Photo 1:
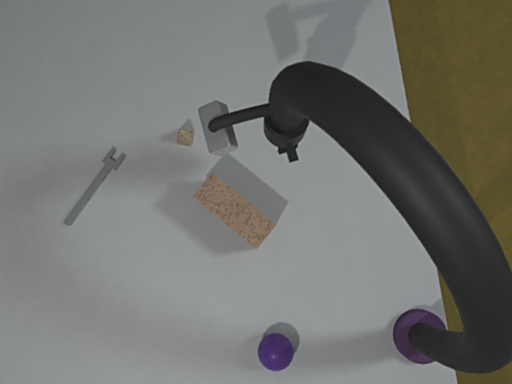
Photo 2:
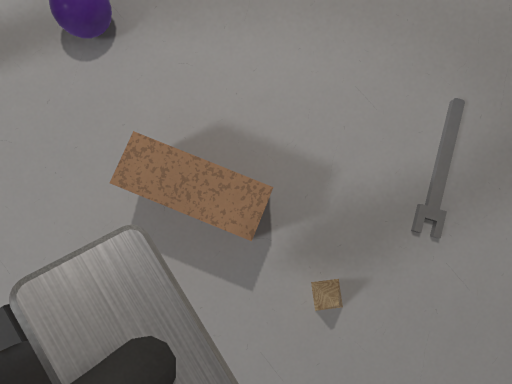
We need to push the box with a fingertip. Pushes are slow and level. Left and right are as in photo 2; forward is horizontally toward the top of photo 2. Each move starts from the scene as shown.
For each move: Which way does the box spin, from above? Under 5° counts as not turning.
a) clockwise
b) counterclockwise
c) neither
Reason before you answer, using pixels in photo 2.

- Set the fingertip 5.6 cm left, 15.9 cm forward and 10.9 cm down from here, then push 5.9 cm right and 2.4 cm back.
Center of mass: [198, 190]
Path: [104, 151] to [161, 174]
Looking along the push, its line passes 0.1 cm left of the center of mass.
That leaves almost no lever to turn it.
Answer: c

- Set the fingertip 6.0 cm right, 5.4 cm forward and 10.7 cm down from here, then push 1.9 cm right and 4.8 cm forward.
Center of mass: [198, 190]
Path: [215, 256] to [236, 207]
Looking along the push, its line passes 4.1 cm right of the center of mass.
Pushing on the right turns it counterclockwise.
Answer: b
